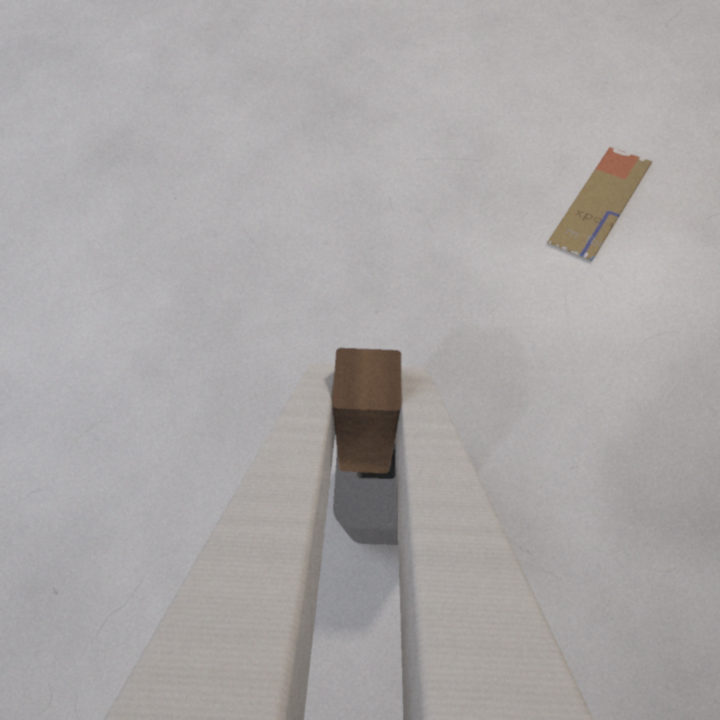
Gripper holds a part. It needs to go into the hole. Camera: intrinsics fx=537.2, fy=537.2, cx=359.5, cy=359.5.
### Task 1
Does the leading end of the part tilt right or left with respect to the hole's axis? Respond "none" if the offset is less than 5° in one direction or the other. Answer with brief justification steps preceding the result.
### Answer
Leading end at (364, 447)
30 mm back along its center line: (367, 386)
If it were straight, that would be at (345, 389)
The difference has a component of 21.3 px right
At about 6.26 px/mm, that's 21.3 / 6.26 = 3.4 mm
Its tail end leans asin(3.4 / 30) = 7° that way, so its leading end points left
Answer: Left
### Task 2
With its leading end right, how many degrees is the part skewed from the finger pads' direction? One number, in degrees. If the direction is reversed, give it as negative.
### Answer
0
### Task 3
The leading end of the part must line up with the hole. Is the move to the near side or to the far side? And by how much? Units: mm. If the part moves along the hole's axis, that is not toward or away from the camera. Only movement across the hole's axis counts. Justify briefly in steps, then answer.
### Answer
Leading end at (364, 447), hole at (376, 459)
Gap along the axis ≈ 42.2 mm
Pushed straight in, it lands at (380, 494)
Its miss has a component of 34.5 px to the near side
Scale that way ≈ 3.49 px/mm
Offset = 34.5 / 3.49 = 9.9 mm
Answer: Far side, 9.9 mm
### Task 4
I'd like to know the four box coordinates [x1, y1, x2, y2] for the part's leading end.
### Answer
[338, 423, 390, 473]
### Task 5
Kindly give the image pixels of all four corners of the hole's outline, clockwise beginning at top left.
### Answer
(358, 441), (395, 442), (395, 478), (357, 478)
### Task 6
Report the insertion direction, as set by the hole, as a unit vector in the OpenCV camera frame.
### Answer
[0.11, 0.46, 0.88]
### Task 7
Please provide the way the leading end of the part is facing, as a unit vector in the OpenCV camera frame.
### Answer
[-0.01, 0.47, 0.88]
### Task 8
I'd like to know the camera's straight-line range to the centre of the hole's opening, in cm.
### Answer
15.7 cm
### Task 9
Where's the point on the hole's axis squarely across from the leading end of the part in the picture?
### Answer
(361, 403)
